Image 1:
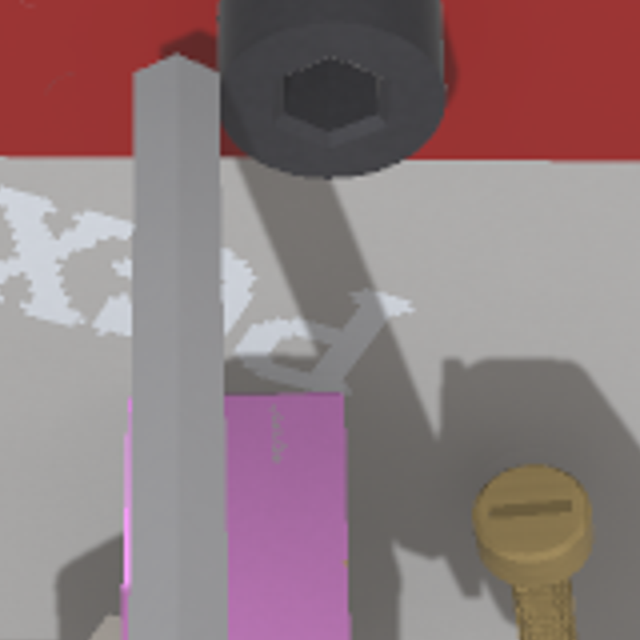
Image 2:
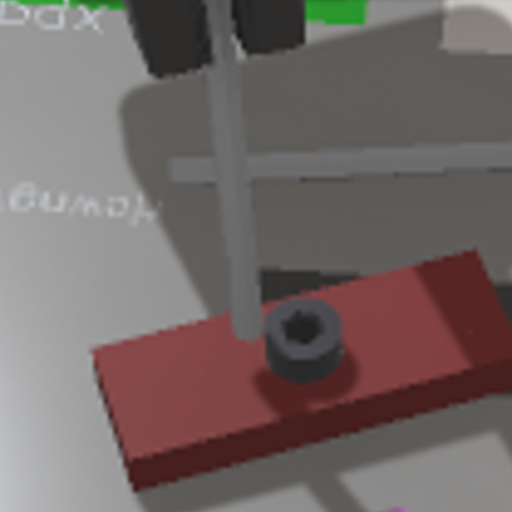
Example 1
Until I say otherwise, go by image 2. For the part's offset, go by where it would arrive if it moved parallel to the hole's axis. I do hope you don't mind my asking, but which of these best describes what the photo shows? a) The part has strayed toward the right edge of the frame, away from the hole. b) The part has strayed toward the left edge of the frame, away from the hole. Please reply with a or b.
b
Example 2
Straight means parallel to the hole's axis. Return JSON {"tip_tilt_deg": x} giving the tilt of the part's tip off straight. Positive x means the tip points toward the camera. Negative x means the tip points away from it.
{"tip_tilt_deg": 8}
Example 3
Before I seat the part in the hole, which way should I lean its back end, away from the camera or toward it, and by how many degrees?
Toward the camera, by 8 degrees.
